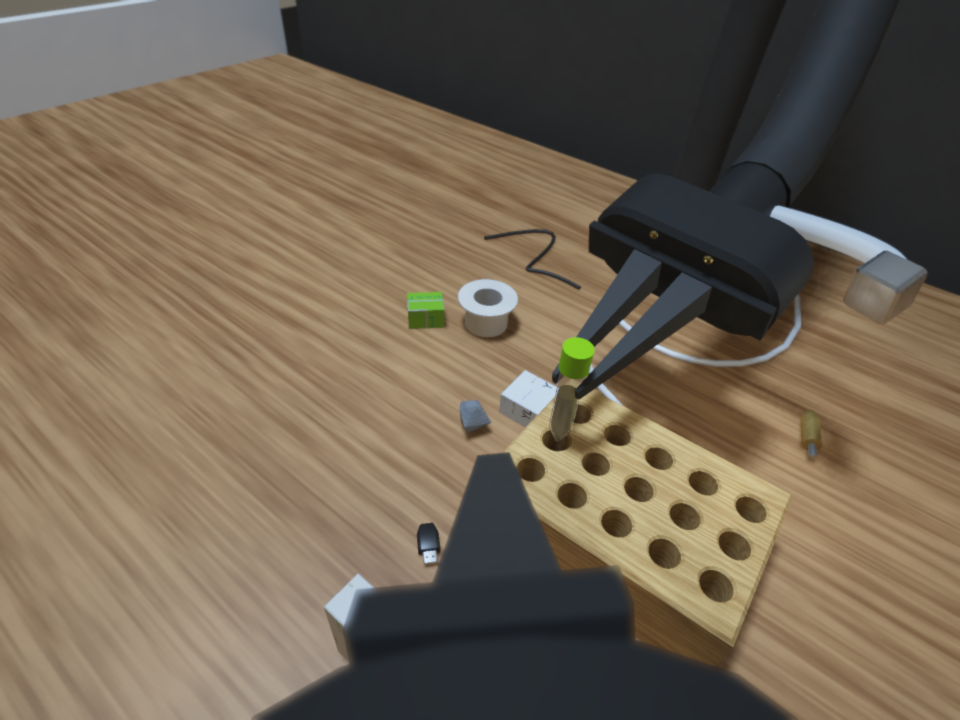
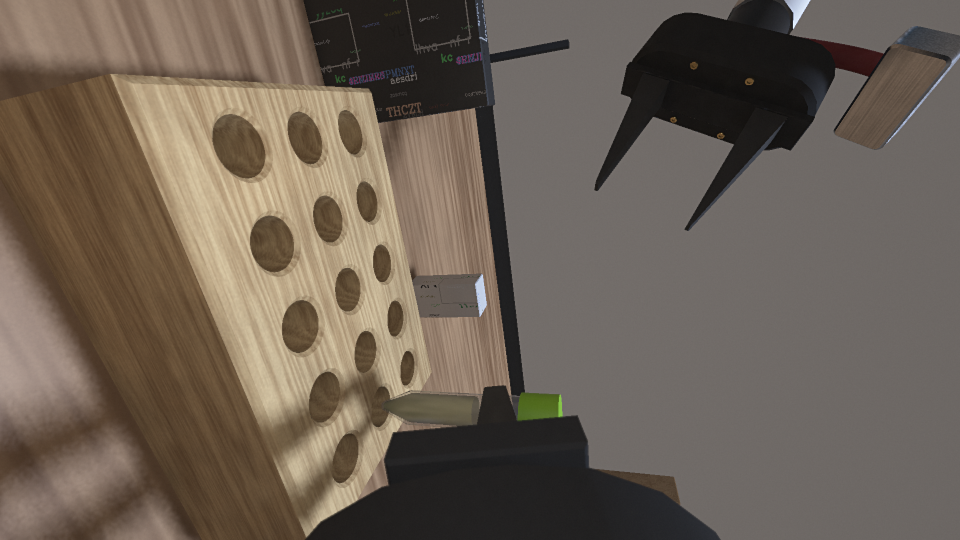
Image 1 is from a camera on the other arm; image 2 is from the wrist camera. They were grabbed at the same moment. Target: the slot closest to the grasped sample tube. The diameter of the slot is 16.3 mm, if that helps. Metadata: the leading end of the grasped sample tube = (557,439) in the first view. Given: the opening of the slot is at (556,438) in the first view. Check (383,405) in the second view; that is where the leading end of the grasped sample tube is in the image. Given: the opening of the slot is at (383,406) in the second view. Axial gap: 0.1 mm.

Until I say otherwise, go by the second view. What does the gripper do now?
It's lined up and straight, so guide it straight in.
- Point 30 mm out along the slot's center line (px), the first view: (563,404)
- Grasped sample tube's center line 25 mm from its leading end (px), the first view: (563,411)
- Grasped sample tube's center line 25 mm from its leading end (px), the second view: (439,409)
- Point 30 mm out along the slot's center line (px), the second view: (451,411)
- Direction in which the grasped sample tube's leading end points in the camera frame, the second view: [-0.96, 0.04, 0.28]
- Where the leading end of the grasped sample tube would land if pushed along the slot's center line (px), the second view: (383,405)
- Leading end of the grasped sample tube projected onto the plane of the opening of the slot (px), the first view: (557,439)
